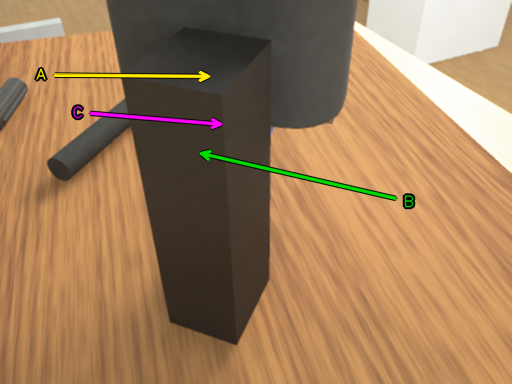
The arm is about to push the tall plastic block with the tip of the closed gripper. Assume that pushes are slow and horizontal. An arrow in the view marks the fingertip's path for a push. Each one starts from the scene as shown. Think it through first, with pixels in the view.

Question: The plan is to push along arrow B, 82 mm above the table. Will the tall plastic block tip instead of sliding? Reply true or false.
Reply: Center of mass: [213, 202]
Path: [395, 198] to [201, 153]
The push is 82 mm up, and the edge of the base is 16 mm past the center of mass.
Tipping takes table friction over about 0.2, and most tables have more.
Answer: true

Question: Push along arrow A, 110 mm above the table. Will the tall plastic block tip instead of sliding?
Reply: Center of mass: [213, 202]
Path: [55, 75] to [208, 76]
The push is 110 mm up, and the edge of the base is 18 mm past the center of mass.
Tipping takes table friction over about 0.2, and most tables have more.
Answer: Yes.
